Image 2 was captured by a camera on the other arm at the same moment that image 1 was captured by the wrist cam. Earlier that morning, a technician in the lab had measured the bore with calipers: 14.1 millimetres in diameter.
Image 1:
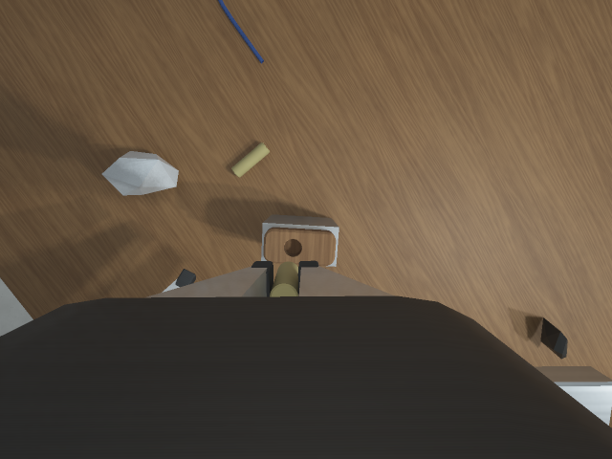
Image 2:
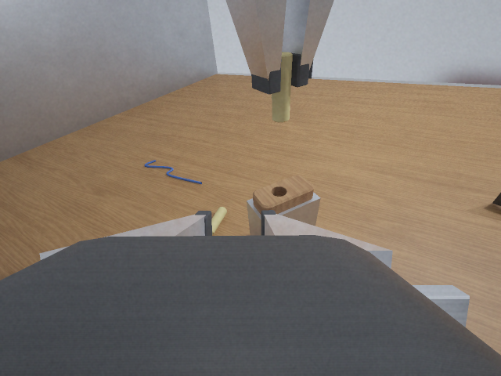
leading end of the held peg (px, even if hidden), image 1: [288, 271]
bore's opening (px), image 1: [292, 248]
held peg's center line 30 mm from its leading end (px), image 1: [285, 289]
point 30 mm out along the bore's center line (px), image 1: [291, 256]
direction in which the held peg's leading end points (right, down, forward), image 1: [-0.01, -0.14, 0.99]
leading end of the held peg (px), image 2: [280, 119]
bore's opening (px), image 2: [278, 191]
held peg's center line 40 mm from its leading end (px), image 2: [282, 55]
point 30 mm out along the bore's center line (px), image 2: [279, 163]
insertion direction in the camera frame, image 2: [0.06, 0.77, 0.63]
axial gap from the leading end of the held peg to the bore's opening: 67.9 mm
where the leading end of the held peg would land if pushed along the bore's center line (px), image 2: [278, 191]
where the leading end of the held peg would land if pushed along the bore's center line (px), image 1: [292, 248]

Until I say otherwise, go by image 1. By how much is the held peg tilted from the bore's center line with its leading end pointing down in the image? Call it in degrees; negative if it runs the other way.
0
